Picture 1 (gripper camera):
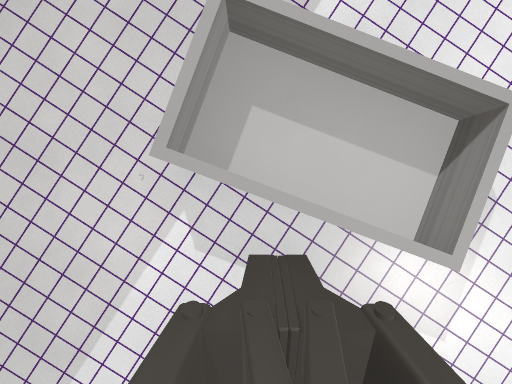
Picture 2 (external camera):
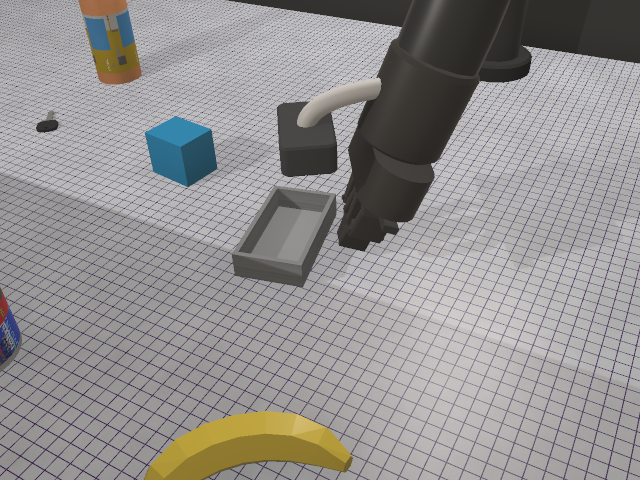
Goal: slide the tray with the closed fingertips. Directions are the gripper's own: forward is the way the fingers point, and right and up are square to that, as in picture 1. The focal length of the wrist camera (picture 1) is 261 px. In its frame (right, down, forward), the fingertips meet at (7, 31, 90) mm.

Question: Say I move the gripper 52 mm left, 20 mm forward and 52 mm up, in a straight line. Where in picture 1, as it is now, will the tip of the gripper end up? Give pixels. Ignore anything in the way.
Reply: (125, 115)

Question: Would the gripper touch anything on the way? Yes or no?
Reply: Yes

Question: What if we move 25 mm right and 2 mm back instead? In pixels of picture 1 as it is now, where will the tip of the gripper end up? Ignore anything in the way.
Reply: (349, 285)
